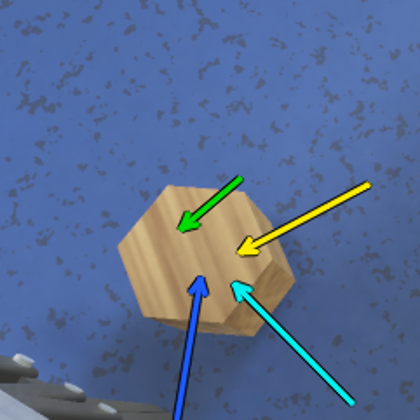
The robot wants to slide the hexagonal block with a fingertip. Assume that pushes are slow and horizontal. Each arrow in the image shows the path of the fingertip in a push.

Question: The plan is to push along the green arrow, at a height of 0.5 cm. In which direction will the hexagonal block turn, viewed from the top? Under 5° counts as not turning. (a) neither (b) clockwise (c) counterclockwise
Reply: c
